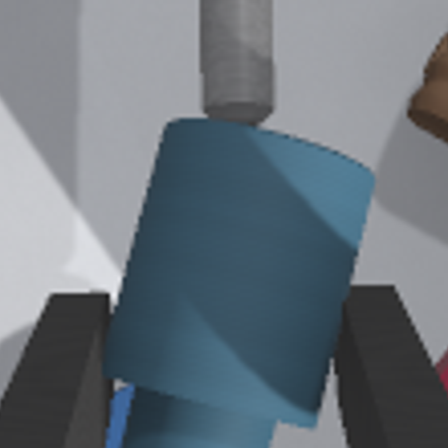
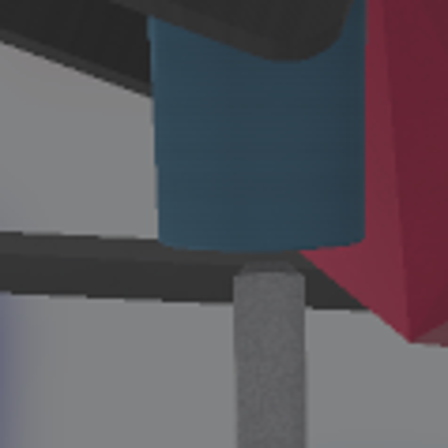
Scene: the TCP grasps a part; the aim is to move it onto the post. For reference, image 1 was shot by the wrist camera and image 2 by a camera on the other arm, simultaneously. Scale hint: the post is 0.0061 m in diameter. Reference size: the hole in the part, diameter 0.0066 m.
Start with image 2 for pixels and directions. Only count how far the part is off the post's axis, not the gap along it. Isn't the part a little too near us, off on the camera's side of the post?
No
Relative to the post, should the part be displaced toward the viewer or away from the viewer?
Toward the viewer
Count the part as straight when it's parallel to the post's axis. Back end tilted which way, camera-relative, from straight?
Toward the camera.
